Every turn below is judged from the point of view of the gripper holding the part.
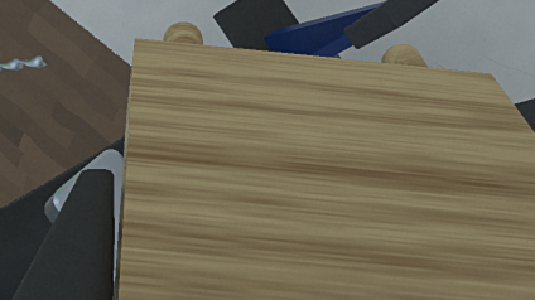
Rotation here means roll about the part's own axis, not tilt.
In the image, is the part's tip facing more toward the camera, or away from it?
away
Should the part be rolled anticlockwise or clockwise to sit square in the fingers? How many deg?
5° anticlockwise
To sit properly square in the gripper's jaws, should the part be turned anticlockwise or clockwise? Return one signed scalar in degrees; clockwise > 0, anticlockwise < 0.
-5
